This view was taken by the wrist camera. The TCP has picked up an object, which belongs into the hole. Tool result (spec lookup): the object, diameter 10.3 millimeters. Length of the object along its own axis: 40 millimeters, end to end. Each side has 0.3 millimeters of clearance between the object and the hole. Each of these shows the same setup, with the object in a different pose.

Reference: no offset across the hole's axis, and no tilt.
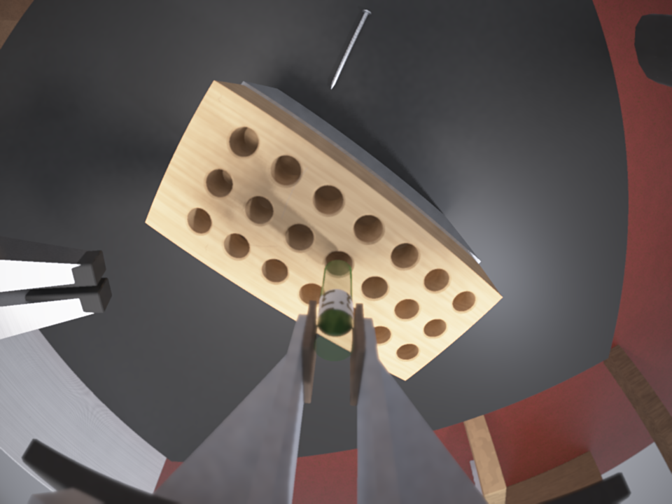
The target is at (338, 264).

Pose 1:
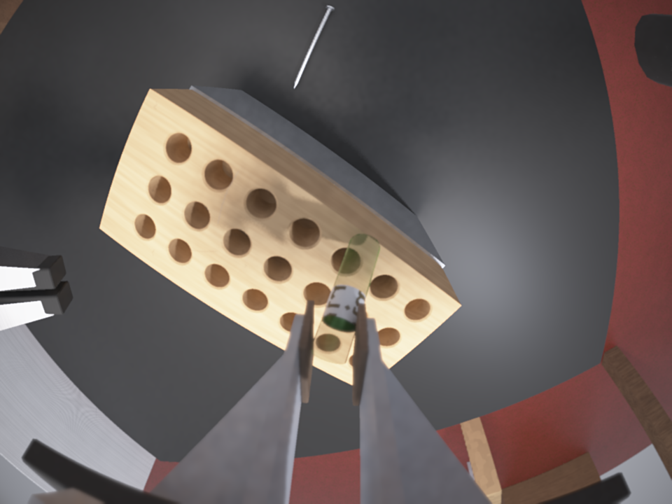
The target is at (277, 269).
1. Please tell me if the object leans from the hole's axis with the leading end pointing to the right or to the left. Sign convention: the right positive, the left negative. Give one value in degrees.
+11
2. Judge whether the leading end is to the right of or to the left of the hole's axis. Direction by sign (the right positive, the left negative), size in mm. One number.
+28.6
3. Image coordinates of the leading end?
(365, 243)
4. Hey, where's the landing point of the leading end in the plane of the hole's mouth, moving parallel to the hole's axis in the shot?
(365, 238)

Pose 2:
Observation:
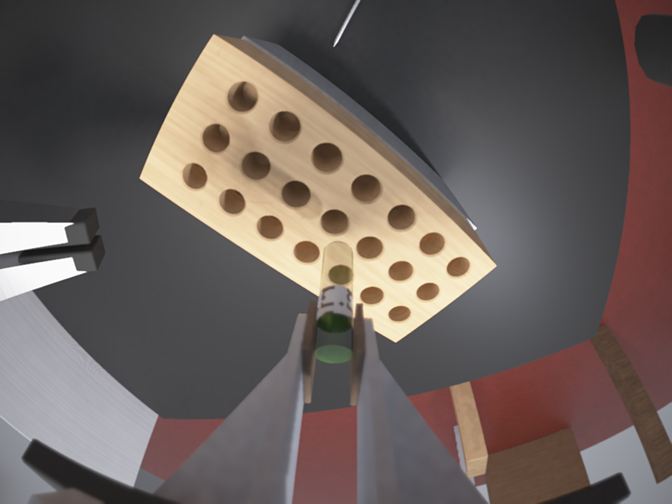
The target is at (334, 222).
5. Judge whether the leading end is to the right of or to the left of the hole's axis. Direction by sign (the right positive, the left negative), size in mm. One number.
+2.1
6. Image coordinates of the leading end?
(338, 251)
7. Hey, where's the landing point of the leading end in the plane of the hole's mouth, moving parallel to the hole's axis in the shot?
(339, 232)

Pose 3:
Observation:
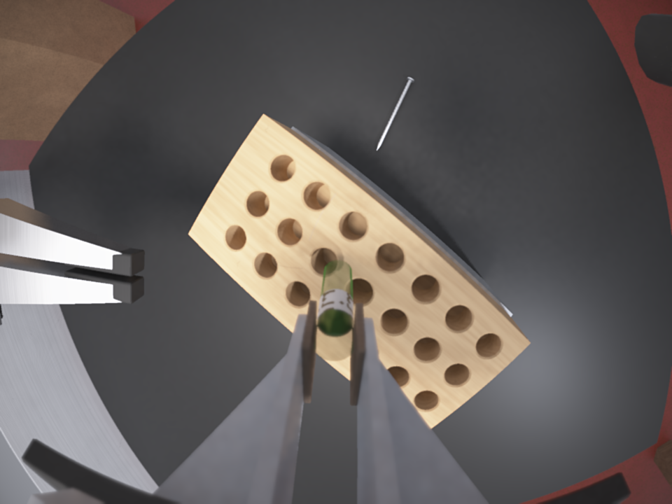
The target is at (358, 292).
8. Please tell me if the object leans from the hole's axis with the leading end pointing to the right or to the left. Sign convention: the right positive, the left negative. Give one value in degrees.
-11
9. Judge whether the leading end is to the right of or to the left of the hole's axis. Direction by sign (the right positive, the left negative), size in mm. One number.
-7.0
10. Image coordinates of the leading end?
(338, 271)
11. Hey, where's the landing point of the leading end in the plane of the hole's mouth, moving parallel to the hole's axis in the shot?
(341, 268)

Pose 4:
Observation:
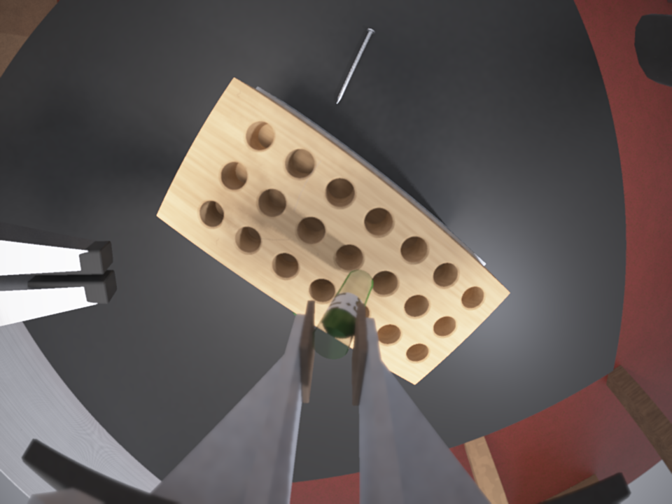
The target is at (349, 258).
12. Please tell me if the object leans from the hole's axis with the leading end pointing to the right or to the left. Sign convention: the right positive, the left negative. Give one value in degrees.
+13
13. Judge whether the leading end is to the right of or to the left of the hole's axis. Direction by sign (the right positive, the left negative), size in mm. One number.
+3.5
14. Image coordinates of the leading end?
(359, 281)
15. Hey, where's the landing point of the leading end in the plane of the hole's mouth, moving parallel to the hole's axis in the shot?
(359, 273)
